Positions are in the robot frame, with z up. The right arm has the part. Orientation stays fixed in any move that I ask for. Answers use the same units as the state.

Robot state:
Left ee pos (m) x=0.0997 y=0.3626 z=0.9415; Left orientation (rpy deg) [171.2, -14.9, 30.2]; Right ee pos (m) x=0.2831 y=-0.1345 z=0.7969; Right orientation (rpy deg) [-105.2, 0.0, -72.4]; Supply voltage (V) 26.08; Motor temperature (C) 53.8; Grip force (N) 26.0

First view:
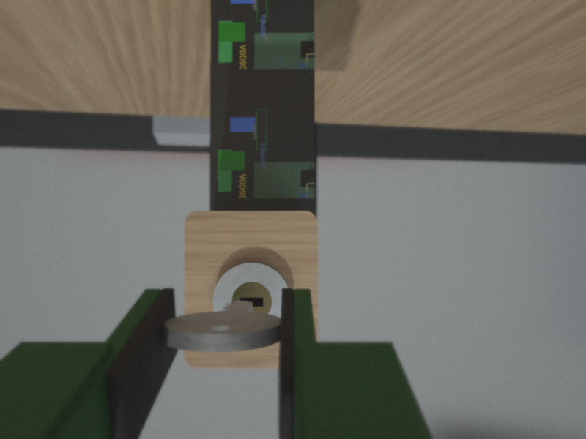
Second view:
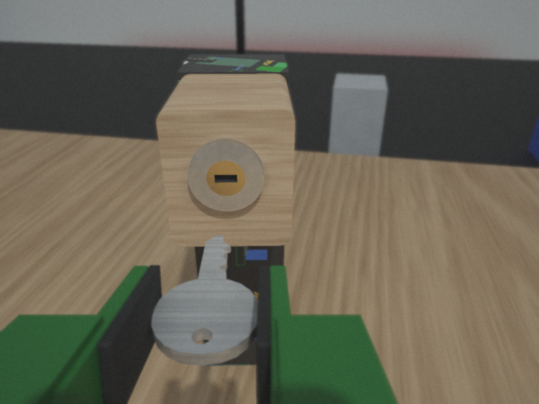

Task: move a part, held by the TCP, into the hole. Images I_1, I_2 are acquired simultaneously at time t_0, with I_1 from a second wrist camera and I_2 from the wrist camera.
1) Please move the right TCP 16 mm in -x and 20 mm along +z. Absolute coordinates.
x=0.2671 y=-0.1345 z=0.8169
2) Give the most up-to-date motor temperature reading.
53.8 C
